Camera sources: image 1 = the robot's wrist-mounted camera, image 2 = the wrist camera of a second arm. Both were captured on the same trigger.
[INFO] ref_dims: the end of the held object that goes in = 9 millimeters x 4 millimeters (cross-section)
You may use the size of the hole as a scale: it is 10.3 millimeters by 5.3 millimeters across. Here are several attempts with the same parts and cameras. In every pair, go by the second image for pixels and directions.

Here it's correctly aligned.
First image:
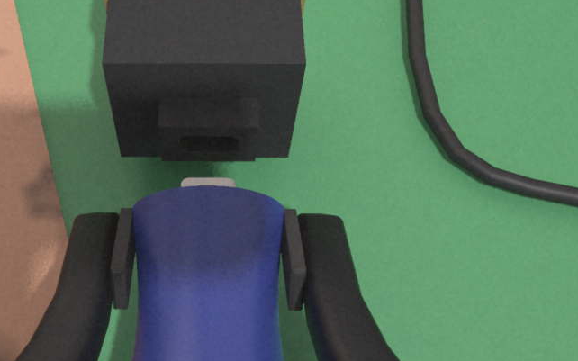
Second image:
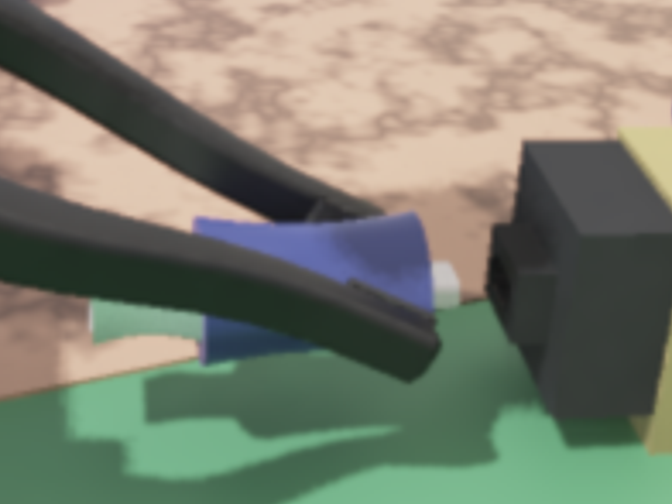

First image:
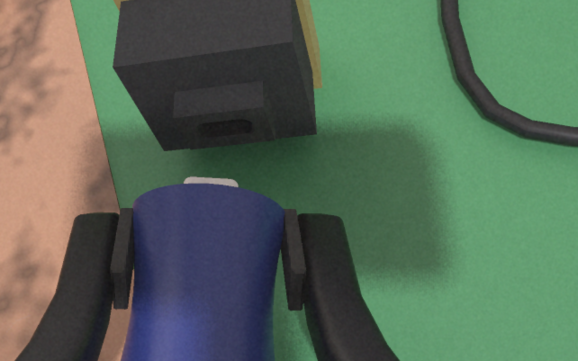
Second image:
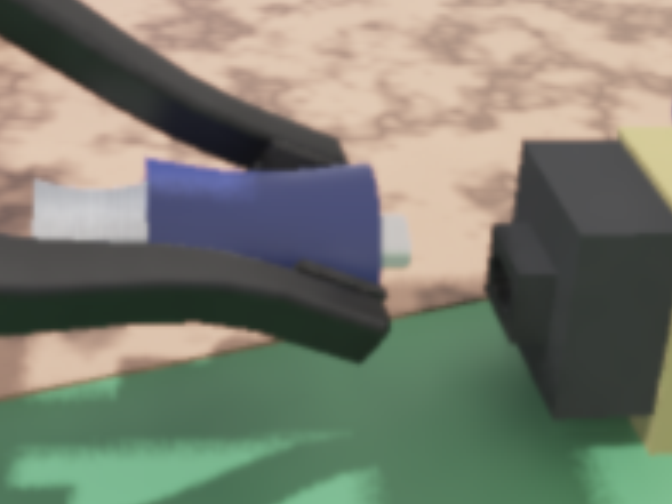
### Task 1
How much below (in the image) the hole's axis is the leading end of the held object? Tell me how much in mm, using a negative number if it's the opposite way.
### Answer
-6.4

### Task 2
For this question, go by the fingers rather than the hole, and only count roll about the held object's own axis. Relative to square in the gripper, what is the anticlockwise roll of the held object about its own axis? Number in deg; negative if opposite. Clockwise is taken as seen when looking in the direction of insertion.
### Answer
0

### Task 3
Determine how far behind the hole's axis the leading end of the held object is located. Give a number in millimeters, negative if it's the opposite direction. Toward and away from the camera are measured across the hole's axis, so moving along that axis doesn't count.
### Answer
-2.8

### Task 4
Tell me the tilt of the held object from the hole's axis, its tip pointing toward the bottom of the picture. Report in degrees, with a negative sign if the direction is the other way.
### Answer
2
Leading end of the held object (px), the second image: (407, 241)
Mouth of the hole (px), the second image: (500, 283)
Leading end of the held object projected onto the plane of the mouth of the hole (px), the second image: (505, 239)

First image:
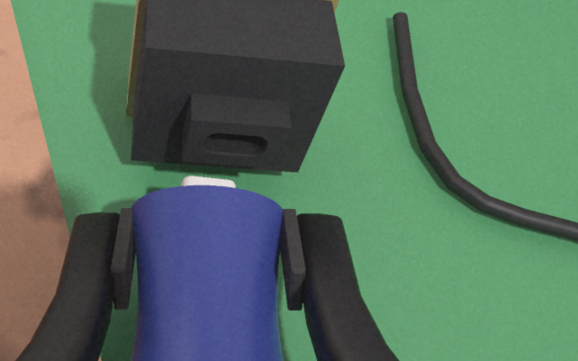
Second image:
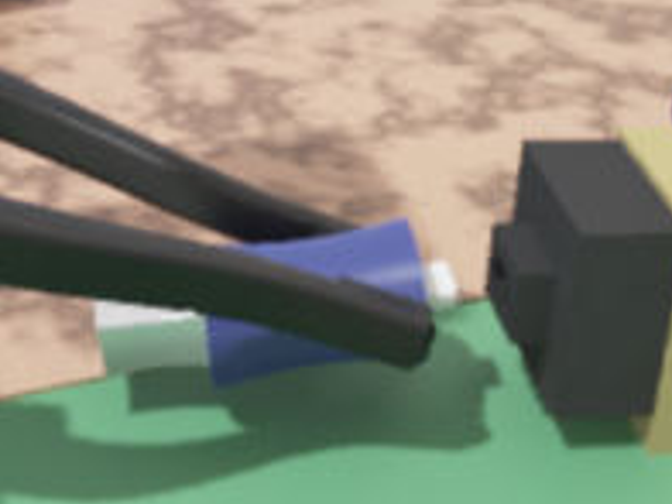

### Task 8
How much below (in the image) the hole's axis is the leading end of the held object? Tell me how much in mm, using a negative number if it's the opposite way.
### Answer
0.0

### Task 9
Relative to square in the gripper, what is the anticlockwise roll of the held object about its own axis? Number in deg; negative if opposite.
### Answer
-12

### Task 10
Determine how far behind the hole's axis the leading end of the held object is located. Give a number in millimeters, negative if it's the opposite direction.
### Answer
5.0

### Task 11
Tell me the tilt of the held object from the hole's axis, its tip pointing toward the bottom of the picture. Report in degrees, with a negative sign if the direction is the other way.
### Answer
-6
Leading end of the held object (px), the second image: (450, 284)
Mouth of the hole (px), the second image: (500, 283)
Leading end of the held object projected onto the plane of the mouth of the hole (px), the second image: (491, 283)
